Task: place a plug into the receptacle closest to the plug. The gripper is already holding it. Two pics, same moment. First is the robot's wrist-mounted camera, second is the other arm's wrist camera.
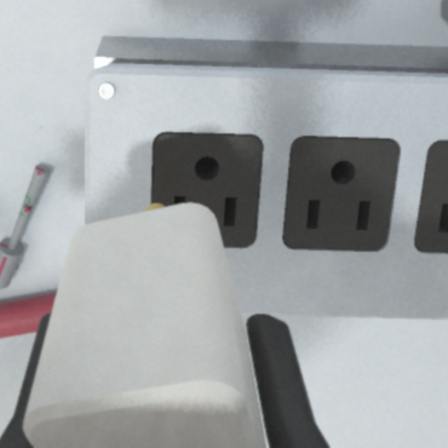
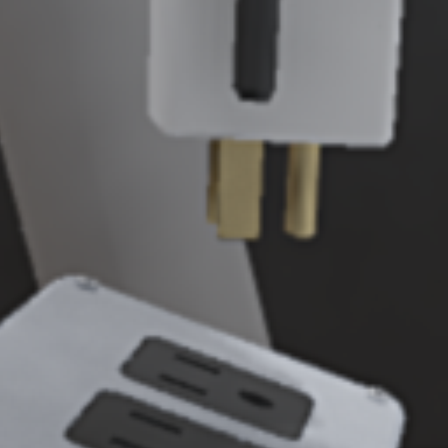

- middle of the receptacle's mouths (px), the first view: (205, 191)
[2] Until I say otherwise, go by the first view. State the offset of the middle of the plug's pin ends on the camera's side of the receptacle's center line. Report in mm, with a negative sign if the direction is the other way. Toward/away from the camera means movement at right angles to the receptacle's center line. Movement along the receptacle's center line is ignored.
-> -0.1
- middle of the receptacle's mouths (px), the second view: (221, 386)
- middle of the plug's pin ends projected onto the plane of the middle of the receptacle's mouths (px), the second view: (215, 362)
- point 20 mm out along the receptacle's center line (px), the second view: (263, 270)
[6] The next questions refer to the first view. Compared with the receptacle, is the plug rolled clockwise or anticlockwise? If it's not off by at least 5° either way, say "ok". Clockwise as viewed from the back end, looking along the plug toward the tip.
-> anticlockwise
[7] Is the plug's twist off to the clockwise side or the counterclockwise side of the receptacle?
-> counterclockwise
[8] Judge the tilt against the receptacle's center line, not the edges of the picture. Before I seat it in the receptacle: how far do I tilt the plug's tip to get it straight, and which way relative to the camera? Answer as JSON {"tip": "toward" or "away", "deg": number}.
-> {"tip": "away", "deg": 16}
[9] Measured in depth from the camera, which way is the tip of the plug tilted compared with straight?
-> Toward the camera
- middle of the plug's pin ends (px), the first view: (163, 234)
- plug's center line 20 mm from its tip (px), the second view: (269, 106)
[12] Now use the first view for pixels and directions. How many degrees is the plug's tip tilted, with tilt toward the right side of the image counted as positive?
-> 4°
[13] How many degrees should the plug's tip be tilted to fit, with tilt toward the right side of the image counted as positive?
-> -4°
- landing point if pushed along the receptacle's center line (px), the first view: (162, 200)
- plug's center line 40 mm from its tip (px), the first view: (164, 422)
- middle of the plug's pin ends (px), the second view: (263, 232)
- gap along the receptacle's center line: 23.1 mm
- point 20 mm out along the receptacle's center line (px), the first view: (215, 218)
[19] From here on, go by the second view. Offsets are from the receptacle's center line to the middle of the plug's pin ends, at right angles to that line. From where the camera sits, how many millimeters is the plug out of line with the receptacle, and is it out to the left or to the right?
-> 2.0 mm, to the left
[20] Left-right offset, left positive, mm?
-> 2.0 mm
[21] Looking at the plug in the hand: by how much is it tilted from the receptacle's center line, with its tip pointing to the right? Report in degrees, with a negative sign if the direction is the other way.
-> 17
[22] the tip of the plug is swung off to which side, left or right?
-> right
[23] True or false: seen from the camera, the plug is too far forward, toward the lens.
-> False
